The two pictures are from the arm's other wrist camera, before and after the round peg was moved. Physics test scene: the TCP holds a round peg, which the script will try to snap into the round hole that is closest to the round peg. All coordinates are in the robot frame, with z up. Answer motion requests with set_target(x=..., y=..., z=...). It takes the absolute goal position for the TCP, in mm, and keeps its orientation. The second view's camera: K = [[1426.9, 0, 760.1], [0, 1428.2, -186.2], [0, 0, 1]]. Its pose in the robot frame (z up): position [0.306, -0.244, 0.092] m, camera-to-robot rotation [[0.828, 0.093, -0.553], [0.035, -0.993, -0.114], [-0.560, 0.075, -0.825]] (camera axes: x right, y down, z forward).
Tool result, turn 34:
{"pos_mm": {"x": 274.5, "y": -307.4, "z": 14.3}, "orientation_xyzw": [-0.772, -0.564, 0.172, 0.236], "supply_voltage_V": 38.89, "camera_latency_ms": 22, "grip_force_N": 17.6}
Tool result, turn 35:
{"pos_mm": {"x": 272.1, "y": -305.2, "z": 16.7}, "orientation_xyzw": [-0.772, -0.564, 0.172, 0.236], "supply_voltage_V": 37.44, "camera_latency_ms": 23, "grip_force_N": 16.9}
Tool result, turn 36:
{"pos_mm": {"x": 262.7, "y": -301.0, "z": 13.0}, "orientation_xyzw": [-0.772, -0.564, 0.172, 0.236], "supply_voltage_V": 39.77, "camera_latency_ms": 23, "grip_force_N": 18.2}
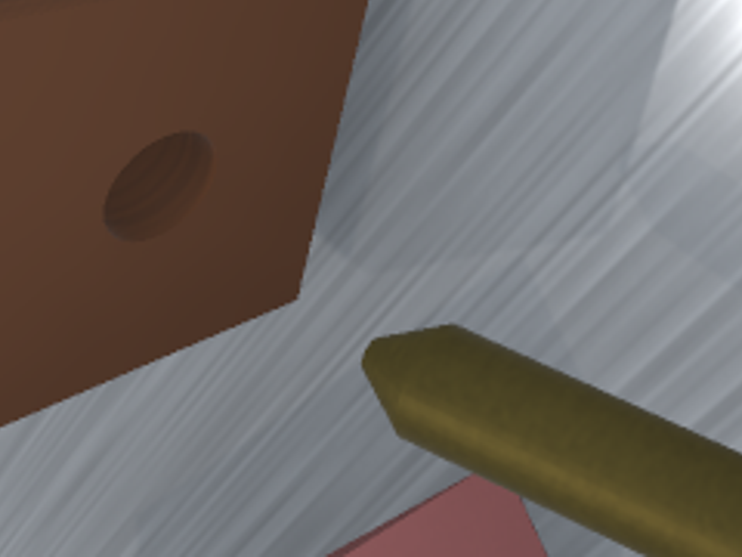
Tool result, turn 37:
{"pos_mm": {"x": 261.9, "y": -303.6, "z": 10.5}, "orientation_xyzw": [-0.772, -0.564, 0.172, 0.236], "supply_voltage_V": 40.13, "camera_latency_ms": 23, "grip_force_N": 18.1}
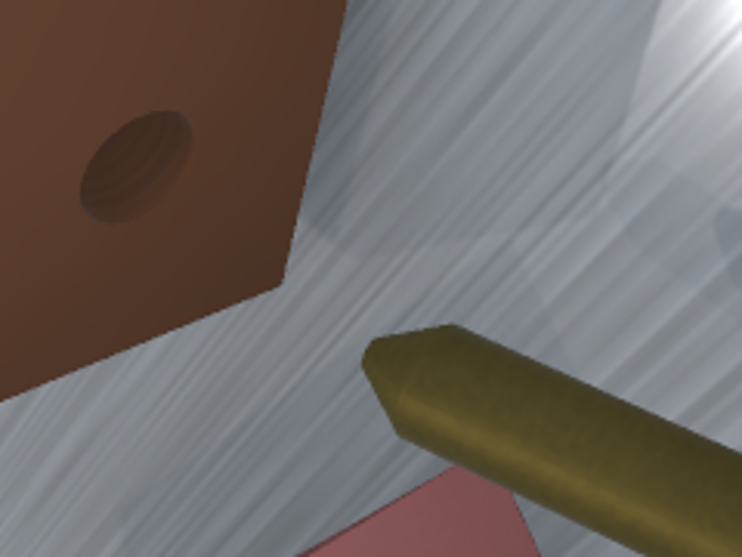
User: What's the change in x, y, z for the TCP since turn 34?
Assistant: {"x": -12.6, "y": 3.8, "z": -3.8}
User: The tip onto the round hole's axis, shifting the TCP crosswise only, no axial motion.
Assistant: set_target(x=261.4, y=-305.2, z=10.5)
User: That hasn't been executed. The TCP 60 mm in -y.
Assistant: set_target(x=261.9, y=-363.6, z=10.5)
